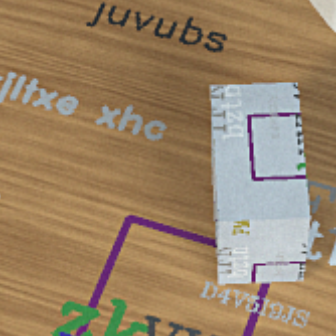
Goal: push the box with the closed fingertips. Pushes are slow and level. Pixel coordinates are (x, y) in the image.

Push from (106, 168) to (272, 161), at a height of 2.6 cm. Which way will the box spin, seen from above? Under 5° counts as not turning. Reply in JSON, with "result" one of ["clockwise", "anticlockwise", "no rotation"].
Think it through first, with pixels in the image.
In the image, it goes mostly right.
The center of mass is at (257, 184).
The push's line passes above the center of mass.
Pushing right, above the center of mass, turns it clockwise.
Answer: {"result": "clockwise"}
